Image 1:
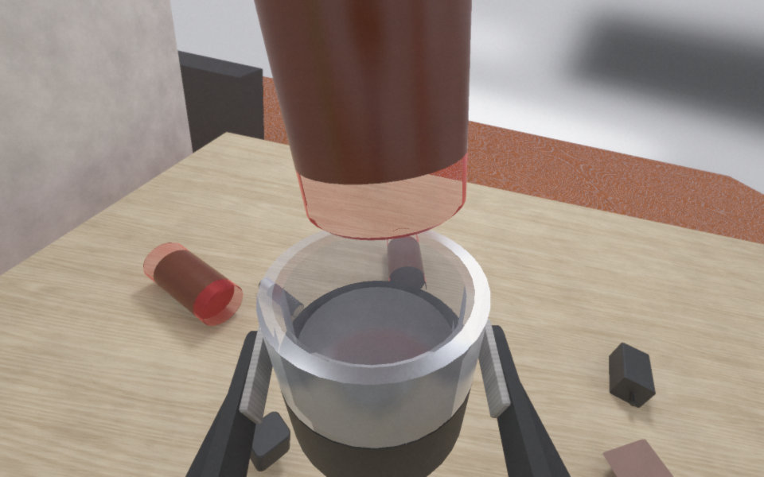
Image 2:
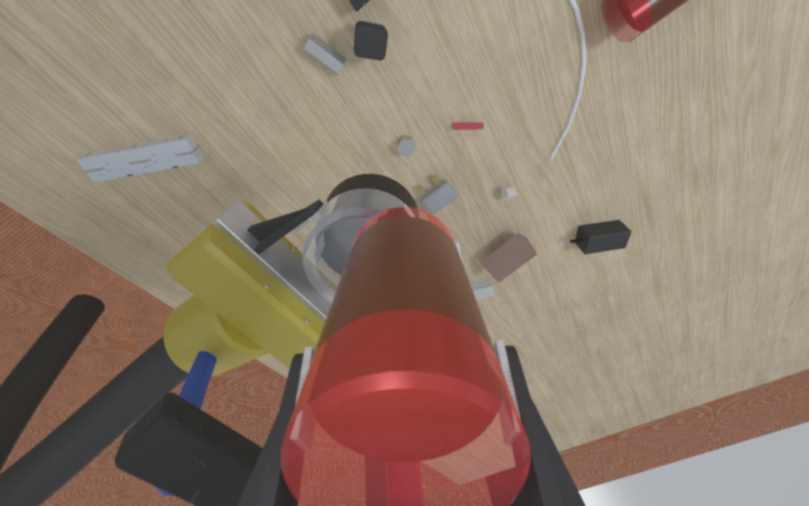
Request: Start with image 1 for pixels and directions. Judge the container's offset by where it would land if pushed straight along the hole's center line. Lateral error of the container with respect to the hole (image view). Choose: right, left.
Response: Right
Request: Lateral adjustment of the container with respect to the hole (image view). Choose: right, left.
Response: Left
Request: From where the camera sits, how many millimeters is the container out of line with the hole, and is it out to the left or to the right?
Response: 4 mm, to the right
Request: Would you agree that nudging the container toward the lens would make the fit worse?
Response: No
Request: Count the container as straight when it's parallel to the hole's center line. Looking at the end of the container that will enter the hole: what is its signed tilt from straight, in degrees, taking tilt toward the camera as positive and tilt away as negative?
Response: 4°
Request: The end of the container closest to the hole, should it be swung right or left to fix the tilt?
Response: It should be swung left.
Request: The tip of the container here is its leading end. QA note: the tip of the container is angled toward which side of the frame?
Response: Right
